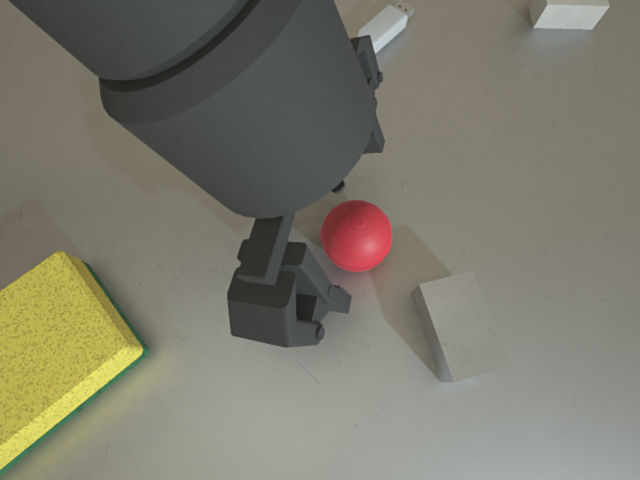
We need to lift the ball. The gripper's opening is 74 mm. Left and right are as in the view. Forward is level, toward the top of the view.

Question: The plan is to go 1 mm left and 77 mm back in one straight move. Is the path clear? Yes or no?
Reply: No
